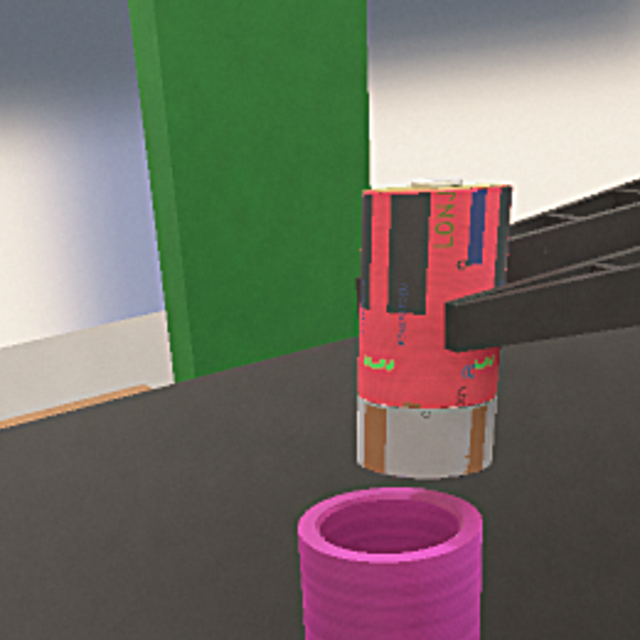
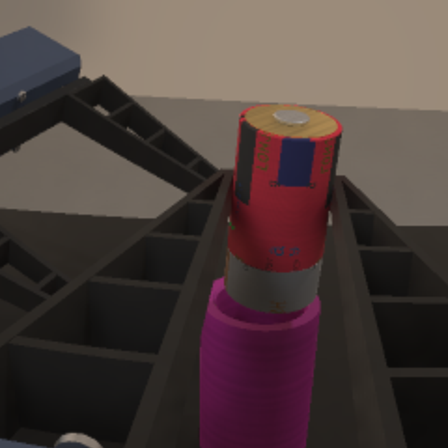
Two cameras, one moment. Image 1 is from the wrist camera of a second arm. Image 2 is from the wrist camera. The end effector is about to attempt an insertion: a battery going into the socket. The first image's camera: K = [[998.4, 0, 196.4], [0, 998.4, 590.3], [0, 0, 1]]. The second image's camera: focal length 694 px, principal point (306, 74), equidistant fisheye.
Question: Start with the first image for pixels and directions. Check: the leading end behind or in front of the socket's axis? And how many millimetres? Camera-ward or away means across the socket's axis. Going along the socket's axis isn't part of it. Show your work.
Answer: The first image: leading end at (423, 460), socket at (388, 522)
The second image: leading end at (270, 287), socket at (261, 299)
Let g be the gap along the axis, d the offset away from the first image's camera, and s the offset to the right in the first image
s ≈ 6.8 mm
In the first image it looks 11.9 mm out along the axis: 0.91 g + 0.41 d - 0.01 s = 11.9
In the second image it looks 2.4 mm across the axis (right is positive): 0.83 d - 0.55 s = 2.4
Solving: g = 9.8 mm, d = 7.4 mm
So: 7.4 mm behind
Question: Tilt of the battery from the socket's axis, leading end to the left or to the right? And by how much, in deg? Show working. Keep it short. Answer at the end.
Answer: Leading end at (423, 460)
50 mm back along its center line: (436, 187)
If it were straight, that would be at (421, 189)
The difference has a component of 15.5 px to the right
At about 5.87 px/mm, that's 15.5 / 5.87 = 2.6 mm
Its back end leans asin(2.6 / 50) = 3° that way, so its leading end points to the left
So: 3 degrees left
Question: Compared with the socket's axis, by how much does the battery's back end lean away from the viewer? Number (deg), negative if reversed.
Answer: +5
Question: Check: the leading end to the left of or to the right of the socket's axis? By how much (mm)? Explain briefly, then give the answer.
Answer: Leading end at (423, 460), socket at (388, 522)
Gap along the axis ≈ 9.7 mm
Pushed straight in, it lands at (423, 505)
Its miss has a component of 34.9 px to the right
Scale that way ≈ 5.14 px/mm
Offset = 34.9 / 5.14 = 6.8 mm
So: 6.8 mm right
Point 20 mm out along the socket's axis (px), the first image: (386, 424)
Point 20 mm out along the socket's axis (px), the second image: (264, 239)
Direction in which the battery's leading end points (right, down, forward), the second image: [-0.12, 0.96, 0.27]
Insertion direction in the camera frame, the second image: [-0.08, 0.98, 0.18]
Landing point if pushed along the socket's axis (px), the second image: (268, 316)
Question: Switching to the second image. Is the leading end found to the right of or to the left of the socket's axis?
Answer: Right
